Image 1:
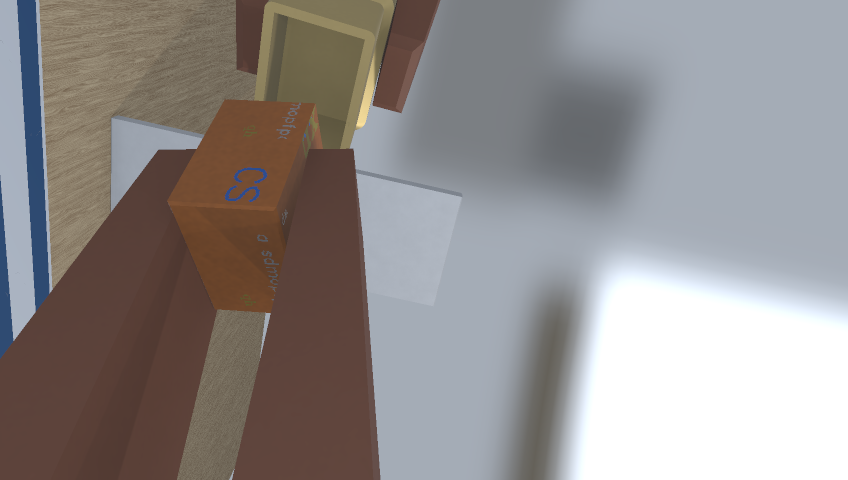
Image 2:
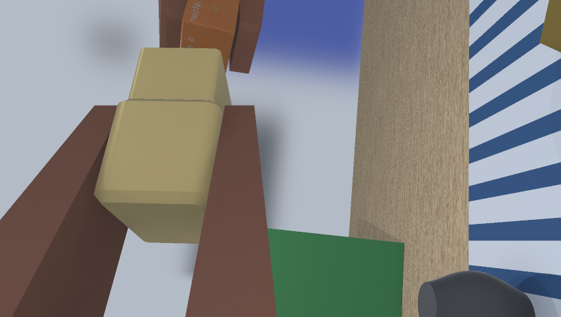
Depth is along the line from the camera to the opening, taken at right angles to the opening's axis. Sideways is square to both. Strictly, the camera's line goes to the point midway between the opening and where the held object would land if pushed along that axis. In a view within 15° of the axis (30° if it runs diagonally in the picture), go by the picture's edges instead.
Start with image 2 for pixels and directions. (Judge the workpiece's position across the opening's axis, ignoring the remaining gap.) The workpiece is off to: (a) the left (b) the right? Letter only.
b
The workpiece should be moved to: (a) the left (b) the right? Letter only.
a
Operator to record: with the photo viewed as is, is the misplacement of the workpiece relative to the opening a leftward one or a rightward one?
Rightward
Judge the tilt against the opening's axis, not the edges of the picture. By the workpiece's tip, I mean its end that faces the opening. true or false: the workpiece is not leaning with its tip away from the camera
true
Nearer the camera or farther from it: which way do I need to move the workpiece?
Nearer the camera.
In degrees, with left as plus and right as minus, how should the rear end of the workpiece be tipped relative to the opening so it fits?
+2.1°
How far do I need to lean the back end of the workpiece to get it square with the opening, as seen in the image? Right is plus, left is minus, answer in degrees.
-2.1°
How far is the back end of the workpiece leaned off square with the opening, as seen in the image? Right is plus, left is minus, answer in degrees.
2.1°
